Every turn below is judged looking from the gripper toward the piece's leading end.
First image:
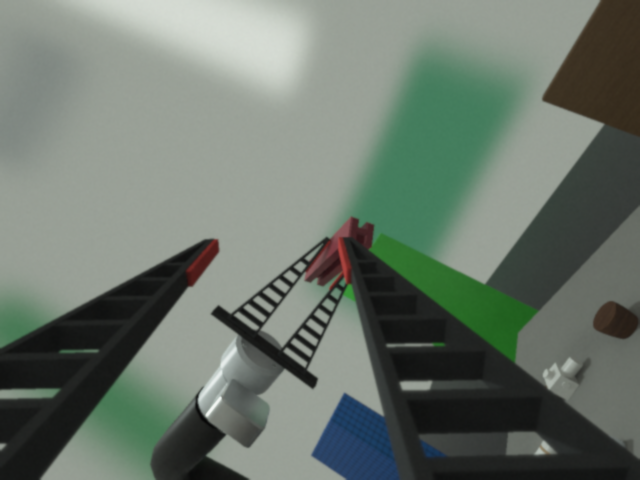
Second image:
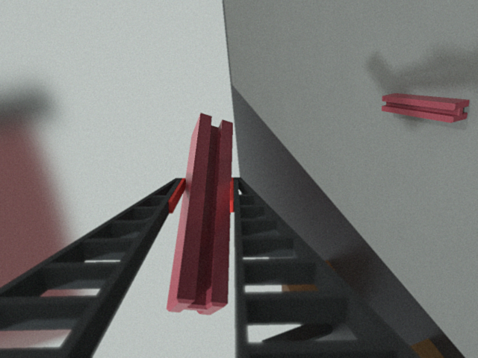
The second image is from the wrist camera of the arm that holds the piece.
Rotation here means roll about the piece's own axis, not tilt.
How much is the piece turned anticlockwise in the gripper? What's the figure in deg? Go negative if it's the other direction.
-22
